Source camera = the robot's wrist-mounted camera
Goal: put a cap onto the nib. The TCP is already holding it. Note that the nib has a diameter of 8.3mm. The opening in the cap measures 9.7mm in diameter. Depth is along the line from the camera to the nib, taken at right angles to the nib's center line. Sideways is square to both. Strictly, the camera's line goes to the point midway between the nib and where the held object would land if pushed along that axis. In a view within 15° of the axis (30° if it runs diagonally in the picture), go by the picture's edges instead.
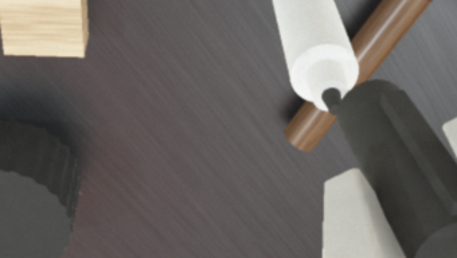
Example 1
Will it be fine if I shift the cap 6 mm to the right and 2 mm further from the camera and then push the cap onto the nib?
No. That move goes the wrong way. Tilt the cap's tail end 6° to the left and 2° further from the camera, pivoting on its leading end. Move the cap 6 mm to the left and 2 mm further from the camera. Then push it straight on.

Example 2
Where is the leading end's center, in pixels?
[370, 109]

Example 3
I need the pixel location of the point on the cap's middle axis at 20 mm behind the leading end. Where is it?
[406, 168]

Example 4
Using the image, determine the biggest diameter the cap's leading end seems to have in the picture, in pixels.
72 px

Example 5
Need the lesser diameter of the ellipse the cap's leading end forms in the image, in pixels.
57 px

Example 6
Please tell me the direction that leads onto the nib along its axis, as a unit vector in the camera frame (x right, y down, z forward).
[-0.01, -0.60, 0.80]

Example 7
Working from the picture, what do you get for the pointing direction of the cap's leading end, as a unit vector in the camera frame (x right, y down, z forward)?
[-0.08, -0.54, 0.84]

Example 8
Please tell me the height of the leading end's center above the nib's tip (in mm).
7 mm

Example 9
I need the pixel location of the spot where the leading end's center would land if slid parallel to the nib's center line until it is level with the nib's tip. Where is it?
[363, 90]

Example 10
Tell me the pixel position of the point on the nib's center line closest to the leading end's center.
[341, 130]
